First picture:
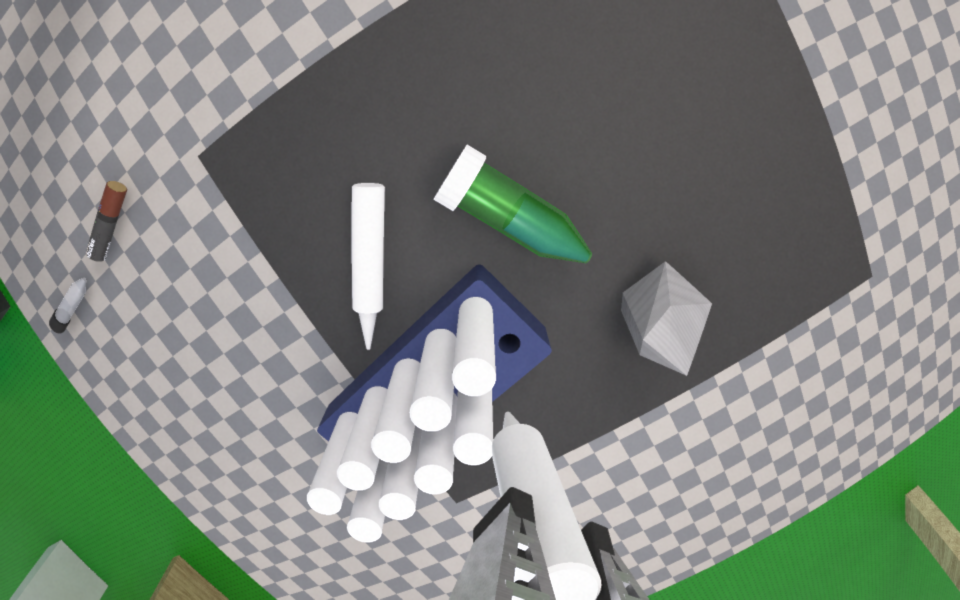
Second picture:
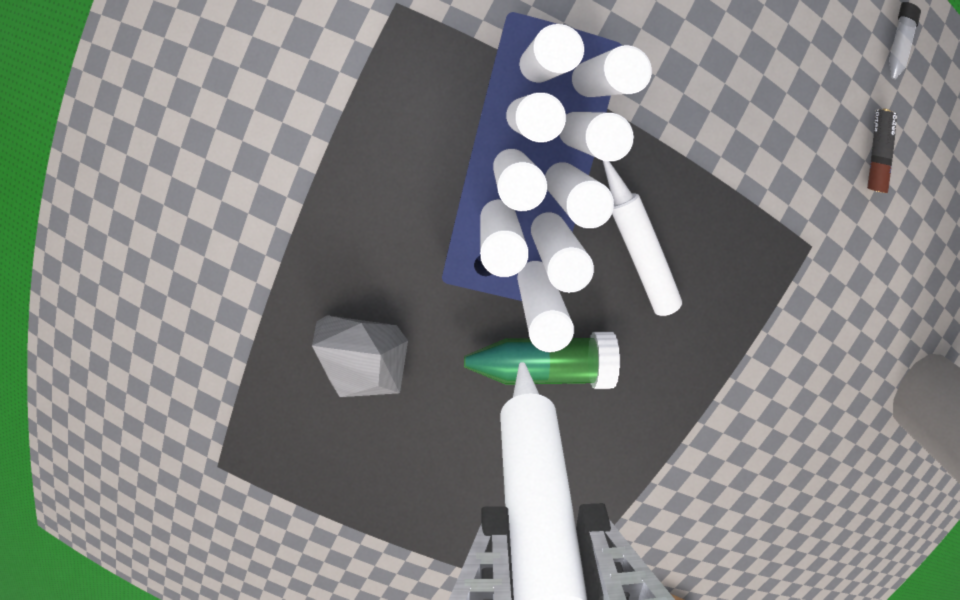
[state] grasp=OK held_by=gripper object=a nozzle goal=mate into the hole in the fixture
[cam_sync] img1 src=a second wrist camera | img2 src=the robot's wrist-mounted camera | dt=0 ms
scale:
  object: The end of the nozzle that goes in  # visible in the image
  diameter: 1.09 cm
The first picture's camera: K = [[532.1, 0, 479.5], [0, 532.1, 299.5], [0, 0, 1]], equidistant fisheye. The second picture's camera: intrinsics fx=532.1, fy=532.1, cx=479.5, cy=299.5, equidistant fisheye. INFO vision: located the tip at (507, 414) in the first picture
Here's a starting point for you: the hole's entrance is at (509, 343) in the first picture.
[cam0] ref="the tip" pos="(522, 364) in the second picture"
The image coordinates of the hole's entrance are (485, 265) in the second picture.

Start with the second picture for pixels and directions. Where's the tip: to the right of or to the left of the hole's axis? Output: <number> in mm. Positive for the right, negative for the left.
+10.4
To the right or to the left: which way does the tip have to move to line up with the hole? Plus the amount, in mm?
left, 10.4 mm
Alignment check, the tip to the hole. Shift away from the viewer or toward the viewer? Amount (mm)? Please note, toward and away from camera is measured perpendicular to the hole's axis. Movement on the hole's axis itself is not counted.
toward, 10.4 mm
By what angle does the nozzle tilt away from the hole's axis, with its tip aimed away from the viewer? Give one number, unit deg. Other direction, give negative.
-9.7
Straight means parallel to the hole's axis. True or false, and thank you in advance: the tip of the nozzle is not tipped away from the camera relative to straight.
True
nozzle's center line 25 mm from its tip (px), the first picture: (517, 447)
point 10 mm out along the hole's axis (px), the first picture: (510, 352)
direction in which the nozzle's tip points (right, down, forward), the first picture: [-0.08, -0.22, 0.97]
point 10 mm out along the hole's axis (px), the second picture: (485, 271)
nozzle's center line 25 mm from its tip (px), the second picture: (528, 414)
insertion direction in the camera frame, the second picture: [0.00, -0.35, 0.94]
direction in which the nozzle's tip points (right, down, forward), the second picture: [-0.01, -0.50, 0.87]
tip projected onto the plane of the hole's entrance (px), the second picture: (509, 283)
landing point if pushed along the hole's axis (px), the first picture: (500, 318)
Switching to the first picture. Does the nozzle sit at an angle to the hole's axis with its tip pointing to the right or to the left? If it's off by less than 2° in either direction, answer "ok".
left
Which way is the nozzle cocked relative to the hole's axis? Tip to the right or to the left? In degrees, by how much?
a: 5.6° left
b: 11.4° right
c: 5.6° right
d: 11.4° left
a
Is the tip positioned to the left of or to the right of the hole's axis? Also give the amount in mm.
left, 3.4 mm
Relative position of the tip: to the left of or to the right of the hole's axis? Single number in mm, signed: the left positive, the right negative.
+3.4
